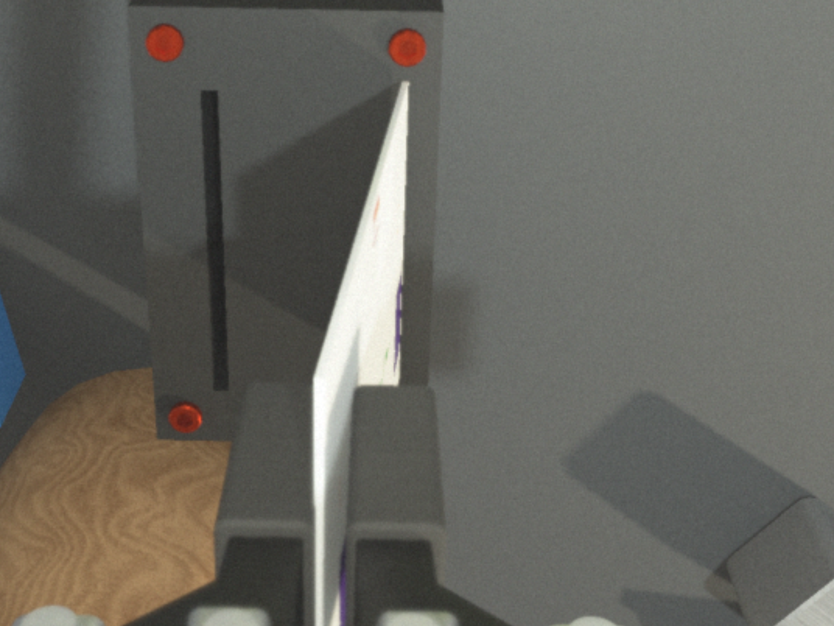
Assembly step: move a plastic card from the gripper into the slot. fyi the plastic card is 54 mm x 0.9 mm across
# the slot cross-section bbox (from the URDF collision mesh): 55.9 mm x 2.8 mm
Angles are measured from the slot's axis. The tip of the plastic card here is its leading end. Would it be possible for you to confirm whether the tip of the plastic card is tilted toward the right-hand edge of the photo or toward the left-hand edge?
It is tilted toward the right-hand edge.
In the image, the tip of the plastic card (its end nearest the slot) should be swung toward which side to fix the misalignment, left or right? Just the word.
left
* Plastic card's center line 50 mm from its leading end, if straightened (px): (404, 409)
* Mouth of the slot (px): (215, 249)
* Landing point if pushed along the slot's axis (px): (400, 233)
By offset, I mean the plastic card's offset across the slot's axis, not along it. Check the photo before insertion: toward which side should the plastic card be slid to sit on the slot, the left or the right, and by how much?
The left, 30.1 mm
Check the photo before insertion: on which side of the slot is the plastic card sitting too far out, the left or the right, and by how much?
The right, 30.1 mm
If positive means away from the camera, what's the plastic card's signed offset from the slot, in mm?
-7.0 mm
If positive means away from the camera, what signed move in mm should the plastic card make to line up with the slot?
+7.0 mm
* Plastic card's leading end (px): (400, 237)
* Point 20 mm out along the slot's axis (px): (199, 308)
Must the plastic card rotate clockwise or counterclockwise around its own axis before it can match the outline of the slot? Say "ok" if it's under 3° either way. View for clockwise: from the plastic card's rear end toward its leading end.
ok
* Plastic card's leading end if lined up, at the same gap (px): (214, 253)
